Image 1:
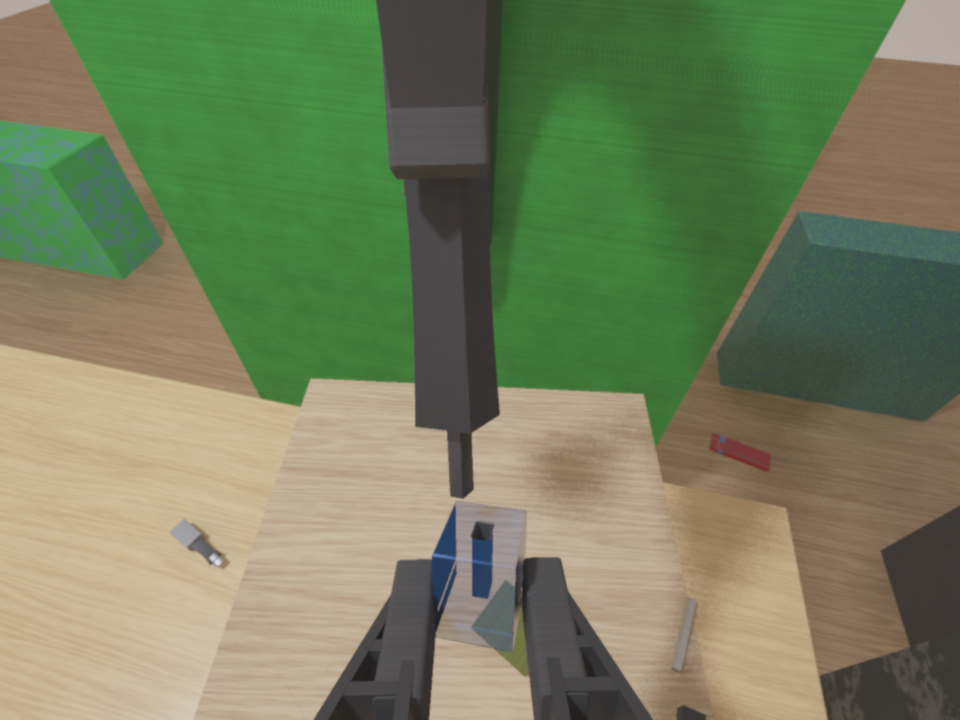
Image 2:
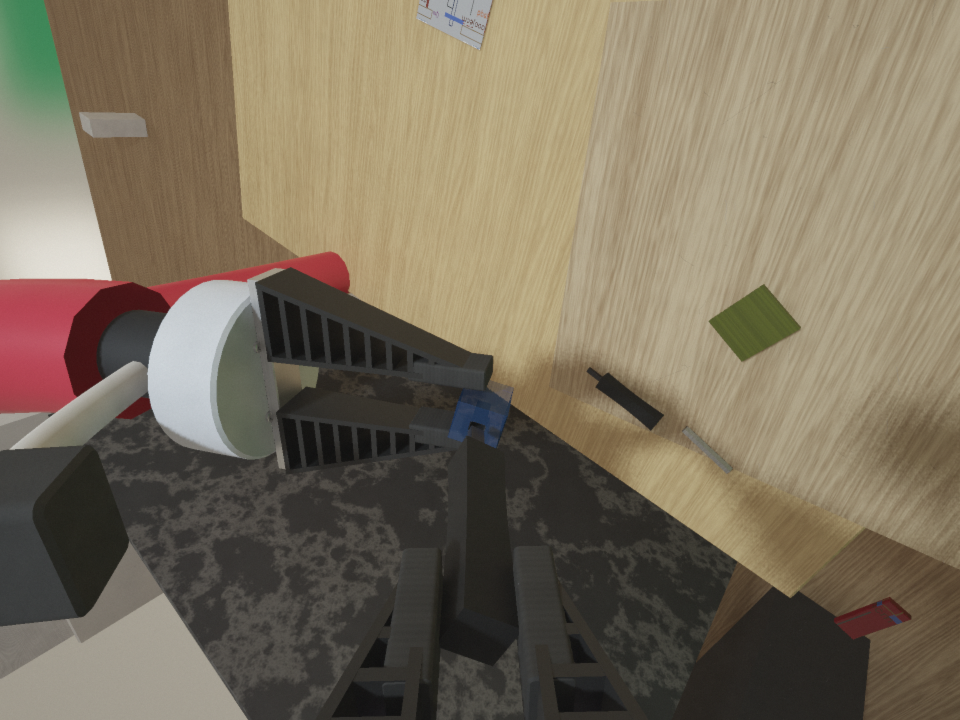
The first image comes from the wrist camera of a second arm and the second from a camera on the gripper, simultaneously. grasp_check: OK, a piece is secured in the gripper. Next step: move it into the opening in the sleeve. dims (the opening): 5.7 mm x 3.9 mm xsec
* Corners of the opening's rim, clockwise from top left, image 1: x=477, y=521, x=493, y=523, x=488, y=540, x=471, y=537
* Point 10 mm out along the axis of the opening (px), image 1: x=482, y=492

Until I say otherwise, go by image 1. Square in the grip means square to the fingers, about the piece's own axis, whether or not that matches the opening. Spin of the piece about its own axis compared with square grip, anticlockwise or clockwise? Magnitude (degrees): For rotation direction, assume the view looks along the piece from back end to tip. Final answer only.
29 deg clockwise
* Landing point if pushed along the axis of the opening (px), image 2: x=479, y=418
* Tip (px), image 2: x=475, y=431
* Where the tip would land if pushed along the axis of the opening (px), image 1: x=462, y=527
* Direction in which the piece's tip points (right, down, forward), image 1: [0.04, 0.99, 0.16]

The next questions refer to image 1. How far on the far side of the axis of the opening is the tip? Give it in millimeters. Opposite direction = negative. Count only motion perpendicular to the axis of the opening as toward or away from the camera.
1.0
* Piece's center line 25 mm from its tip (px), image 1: x=457, y=382
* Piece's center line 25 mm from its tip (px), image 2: x=476, y=474

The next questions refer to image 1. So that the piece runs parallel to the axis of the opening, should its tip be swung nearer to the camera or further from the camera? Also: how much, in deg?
10 deg further

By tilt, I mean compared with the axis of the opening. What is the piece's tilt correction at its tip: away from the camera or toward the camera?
The tip needs 10° away from the camera.
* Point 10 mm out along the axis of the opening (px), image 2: x=472, y=442
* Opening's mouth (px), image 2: x=476, y=427
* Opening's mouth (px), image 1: x=482, y=530

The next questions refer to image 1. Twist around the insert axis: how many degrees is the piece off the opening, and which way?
14°, clockwise

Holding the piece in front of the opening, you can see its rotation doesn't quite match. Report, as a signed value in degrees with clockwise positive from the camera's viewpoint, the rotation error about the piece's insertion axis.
+14 degrees
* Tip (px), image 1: x=462, y=493

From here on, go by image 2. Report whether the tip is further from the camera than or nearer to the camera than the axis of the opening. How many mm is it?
4.7 mm nearer

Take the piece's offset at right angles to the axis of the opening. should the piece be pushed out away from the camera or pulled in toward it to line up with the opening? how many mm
pushed out away from the camera, 4.7 mm
